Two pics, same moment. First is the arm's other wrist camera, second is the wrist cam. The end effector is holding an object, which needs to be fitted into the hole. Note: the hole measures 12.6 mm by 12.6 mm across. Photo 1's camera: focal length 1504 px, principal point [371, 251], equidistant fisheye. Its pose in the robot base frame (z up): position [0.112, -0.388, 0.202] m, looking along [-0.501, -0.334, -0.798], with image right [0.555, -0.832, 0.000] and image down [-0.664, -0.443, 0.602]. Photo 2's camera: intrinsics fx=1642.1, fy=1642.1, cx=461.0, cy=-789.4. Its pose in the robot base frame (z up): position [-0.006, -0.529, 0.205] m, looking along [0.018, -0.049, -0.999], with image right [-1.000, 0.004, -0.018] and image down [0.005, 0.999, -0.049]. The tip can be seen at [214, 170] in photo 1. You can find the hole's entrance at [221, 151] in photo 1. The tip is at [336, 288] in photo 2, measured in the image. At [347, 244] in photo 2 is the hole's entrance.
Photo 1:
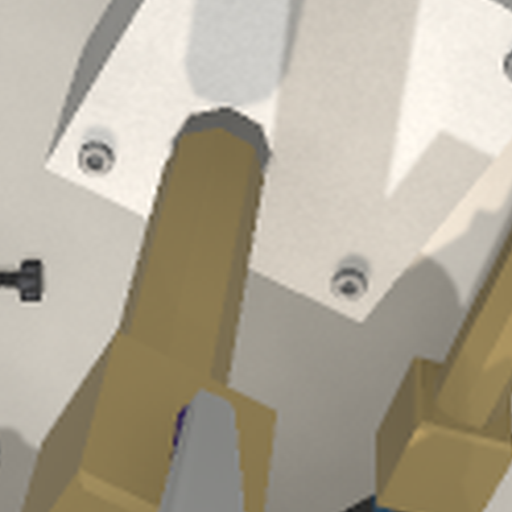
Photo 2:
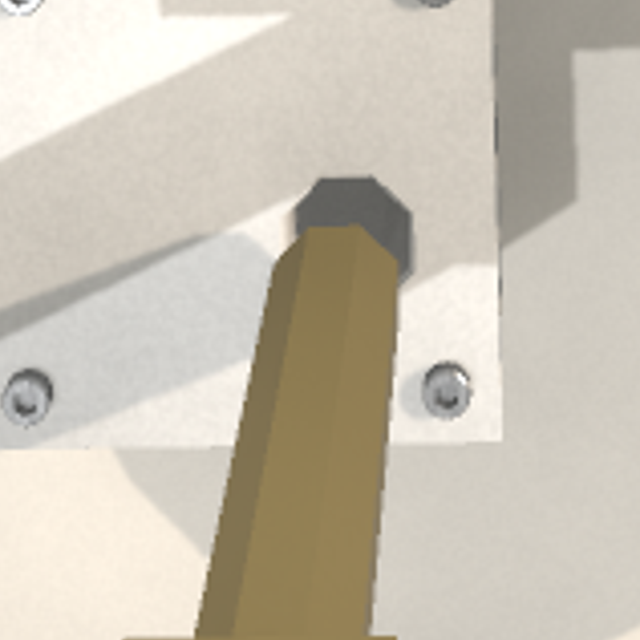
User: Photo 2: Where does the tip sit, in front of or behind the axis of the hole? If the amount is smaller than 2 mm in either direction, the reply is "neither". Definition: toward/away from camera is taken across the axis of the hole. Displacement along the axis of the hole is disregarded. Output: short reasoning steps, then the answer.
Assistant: Photo 2: tip at [336, 288], hole at [347, 244]
Photo 1: tip at [214, 170], hole at [221, 151]
Let g be the gap along the axis, d the offset away from photo 2's camera, and s the offset to the right in photo 2
s ≈ -0.4 mm
In photo 2 it looks 3.7 mm out along the axis: 0.5 g + 0.87 d = 3.7
In photo 1 it looks 2.6 mm out along the axis: 0.55 g - 0.45 d + 0.7 s = 2.6
Solving: g = 5.9 mm, d = 0.8 mm
Answer: neither

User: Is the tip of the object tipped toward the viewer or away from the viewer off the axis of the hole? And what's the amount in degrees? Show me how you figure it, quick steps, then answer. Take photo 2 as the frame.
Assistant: Tip at [336, 288]
30 mm back along its center line: [299, 534]
If it were straight, that would be at [300, 516]
The difference has a component of 18.6 px away from the viewer
At about 12.97 px/mm, that's 18.6 / 12.97 = 1.4 mm
Its tail end leans asin(1.4 / 30) = 3° that way, so its tip points toward the viewer
Answer: toward, 3 deg
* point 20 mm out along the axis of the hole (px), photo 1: [208, 239]
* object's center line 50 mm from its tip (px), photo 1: [156, 426]
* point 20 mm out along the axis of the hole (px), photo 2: [327, 373]
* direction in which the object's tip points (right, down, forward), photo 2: [0.02, 0.00, 1.00]
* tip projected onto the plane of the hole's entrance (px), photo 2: [342, 252]
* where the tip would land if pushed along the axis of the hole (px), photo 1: [218, 145]
